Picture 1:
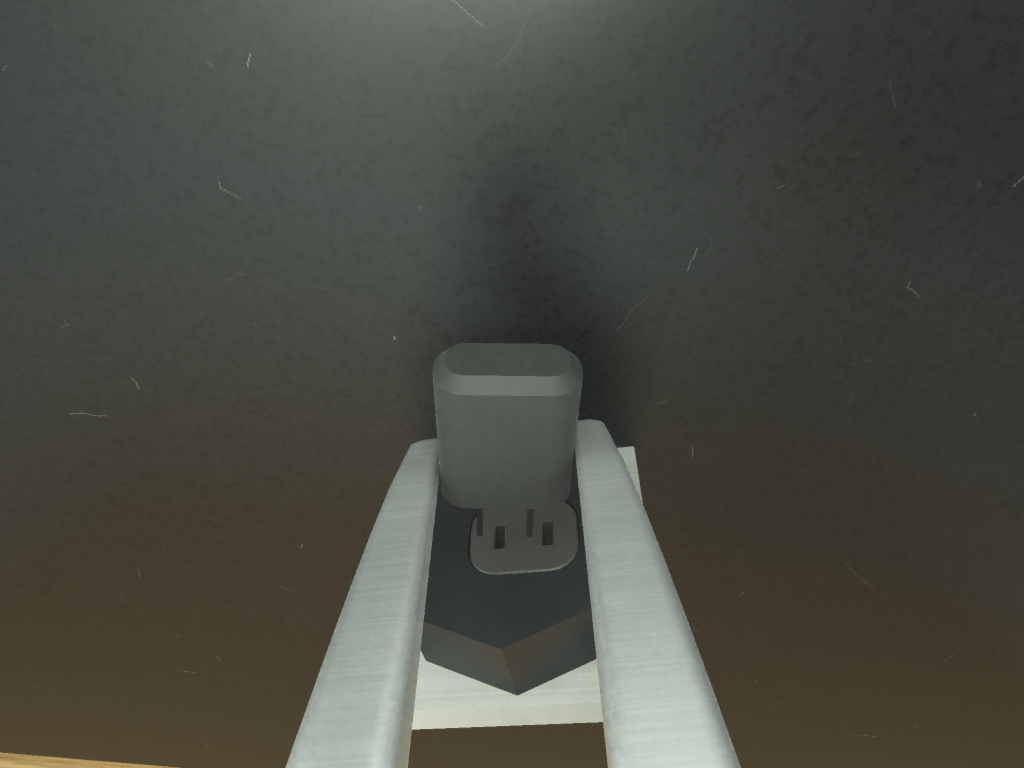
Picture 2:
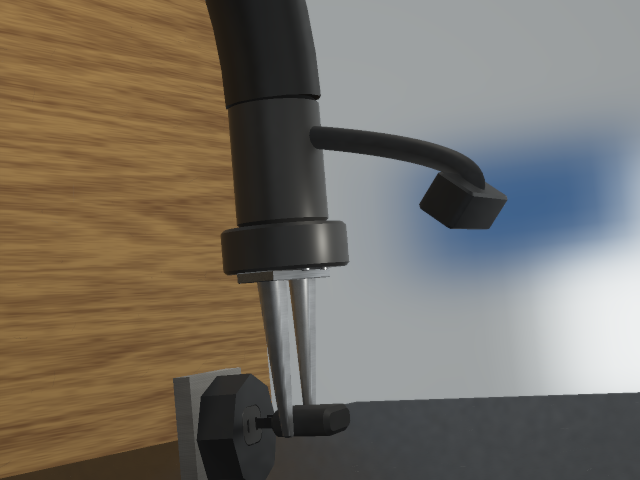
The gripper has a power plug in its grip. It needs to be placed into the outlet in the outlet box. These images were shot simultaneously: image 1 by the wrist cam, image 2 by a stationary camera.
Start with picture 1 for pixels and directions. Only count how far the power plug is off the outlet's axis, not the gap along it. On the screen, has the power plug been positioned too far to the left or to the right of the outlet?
It has been positioned too far to the left.
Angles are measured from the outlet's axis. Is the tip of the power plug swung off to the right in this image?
No.
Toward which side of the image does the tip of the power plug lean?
Left
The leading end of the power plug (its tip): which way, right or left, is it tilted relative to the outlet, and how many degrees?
Left, 10°
